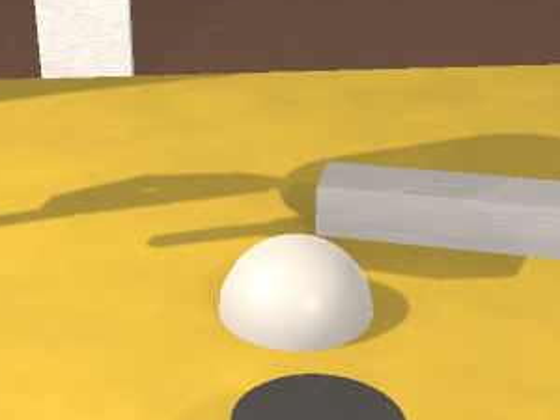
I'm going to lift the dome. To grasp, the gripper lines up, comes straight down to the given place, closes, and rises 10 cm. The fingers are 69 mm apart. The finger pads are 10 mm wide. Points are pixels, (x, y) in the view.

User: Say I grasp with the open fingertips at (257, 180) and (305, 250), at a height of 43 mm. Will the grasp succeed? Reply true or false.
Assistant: false
